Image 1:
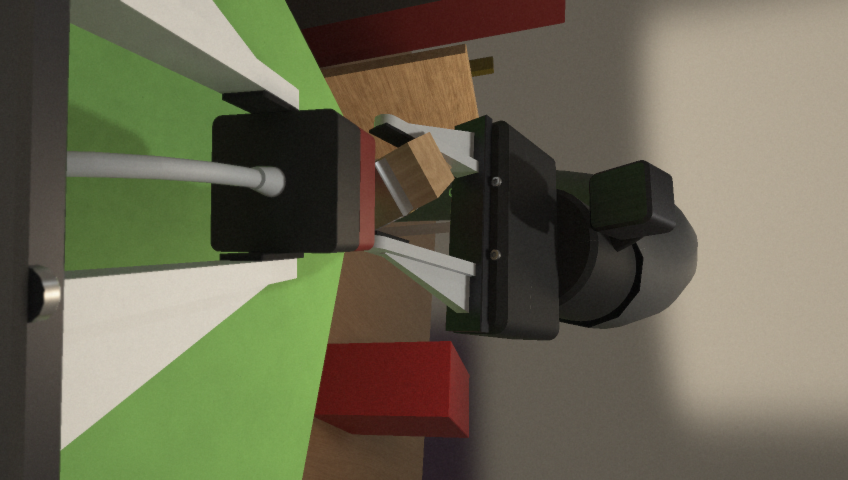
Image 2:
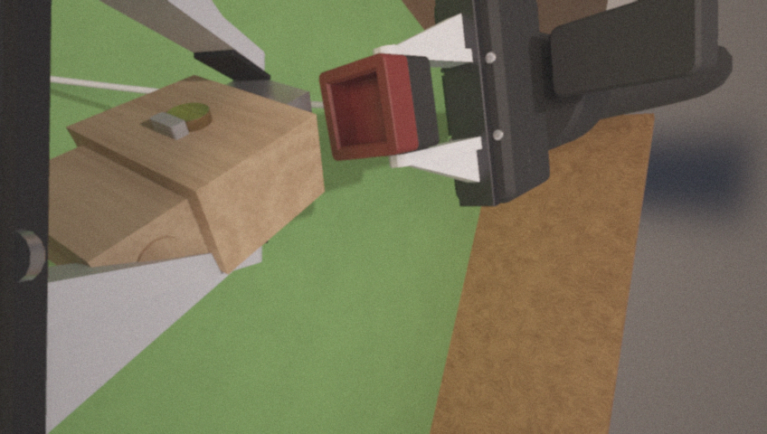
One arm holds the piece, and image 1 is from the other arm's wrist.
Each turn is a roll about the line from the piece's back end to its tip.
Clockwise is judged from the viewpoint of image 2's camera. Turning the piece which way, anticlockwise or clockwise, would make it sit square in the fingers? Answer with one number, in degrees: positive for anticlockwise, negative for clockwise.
24
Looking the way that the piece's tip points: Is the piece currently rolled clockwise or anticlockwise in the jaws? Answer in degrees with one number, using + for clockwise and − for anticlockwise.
24
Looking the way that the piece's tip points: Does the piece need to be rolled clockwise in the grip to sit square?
no
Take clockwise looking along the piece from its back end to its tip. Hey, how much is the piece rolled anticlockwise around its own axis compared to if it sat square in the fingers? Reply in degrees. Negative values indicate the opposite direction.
-24
